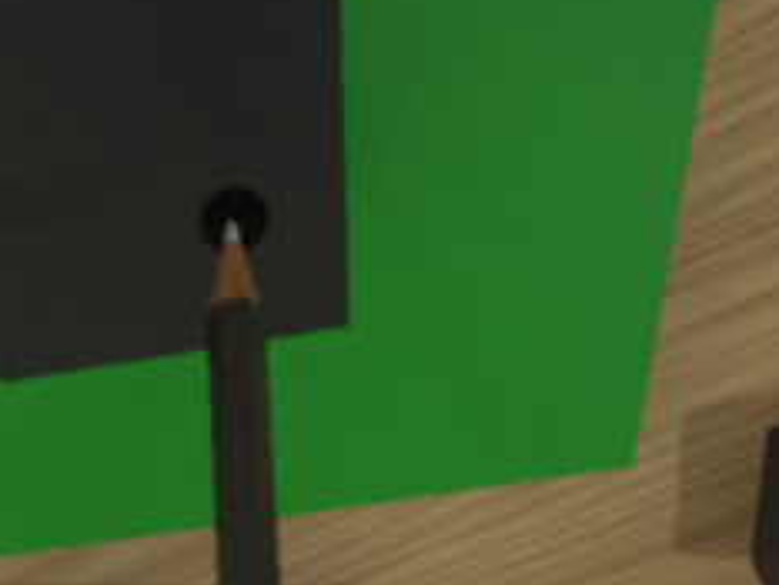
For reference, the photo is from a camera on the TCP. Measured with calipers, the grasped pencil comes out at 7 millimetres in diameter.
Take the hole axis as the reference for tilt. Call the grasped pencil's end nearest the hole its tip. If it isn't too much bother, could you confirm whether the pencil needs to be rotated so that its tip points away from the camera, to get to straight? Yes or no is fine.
Yes
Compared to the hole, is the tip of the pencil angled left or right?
Right.
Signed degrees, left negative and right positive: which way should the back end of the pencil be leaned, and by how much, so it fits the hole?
+5°
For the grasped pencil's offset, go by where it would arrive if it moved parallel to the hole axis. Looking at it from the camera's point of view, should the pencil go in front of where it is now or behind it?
behind
